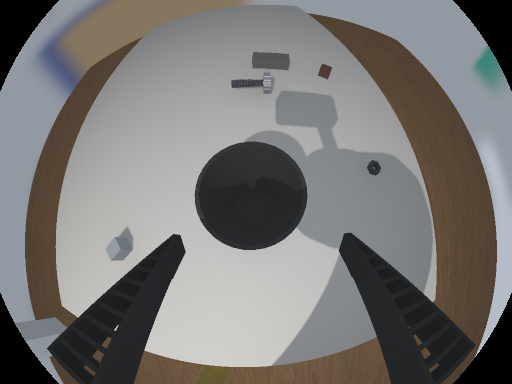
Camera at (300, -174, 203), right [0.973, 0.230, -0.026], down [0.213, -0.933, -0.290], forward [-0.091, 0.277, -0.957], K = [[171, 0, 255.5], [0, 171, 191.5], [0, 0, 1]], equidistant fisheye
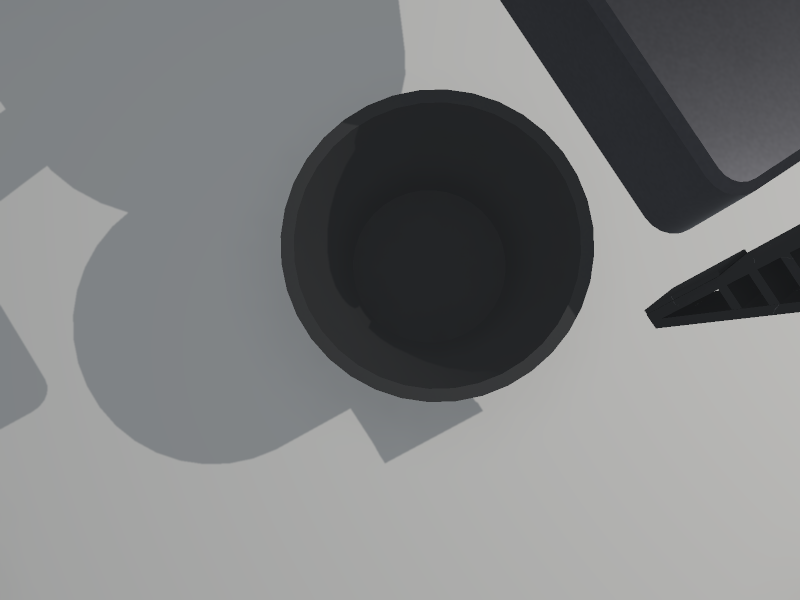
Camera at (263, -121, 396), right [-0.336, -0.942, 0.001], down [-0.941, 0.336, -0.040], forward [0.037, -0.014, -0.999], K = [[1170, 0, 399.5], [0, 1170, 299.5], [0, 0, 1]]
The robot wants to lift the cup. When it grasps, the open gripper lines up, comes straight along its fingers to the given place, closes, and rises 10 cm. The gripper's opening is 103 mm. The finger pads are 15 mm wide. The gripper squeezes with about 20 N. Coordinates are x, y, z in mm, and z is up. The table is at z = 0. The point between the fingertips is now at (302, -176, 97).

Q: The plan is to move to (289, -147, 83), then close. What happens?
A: It's held firmly, and lifts cleanly.

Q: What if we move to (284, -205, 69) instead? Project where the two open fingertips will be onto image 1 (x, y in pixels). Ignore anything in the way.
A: (171, 269) and (297, 274)

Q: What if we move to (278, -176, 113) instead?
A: (141, 230) and (314, 234)

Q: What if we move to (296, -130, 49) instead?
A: (211, 195) and (318, 194)

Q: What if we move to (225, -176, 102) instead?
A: (107, 211) and (222, 216)
